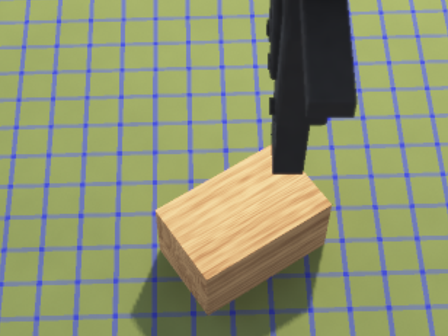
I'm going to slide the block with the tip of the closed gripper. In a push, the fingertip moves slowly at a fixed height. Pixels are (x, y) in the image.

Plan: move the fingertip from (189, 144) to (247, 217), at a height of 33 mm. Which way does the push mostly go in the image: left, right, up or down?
down

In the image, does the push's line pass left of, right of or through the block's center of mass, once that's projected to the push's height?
Through it

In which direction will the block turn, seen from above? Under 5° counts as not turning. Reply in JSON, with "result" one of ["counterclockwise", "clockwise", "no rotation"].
{"result": "no rotation"}
